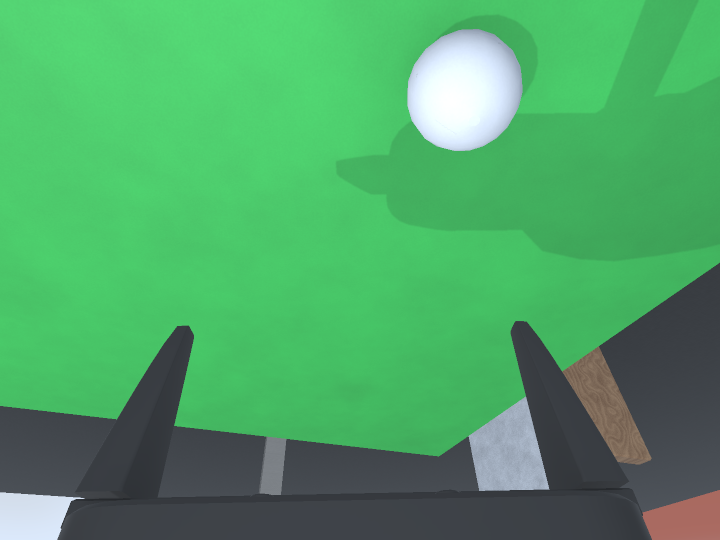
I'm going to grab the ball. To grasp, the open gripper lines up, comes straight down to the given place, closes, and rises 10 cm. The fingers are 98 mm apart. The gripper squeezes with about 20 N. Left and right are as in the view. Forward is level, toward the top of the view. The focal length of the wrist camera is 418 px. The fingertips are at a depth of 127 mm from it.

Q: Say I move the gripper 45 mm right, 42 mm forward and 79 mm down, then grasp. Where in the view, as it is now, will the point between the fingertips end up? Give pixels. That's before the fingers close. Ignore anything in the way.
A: (474, 76)

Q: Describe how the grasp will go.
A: It's held firmly, and lifts cleanly.
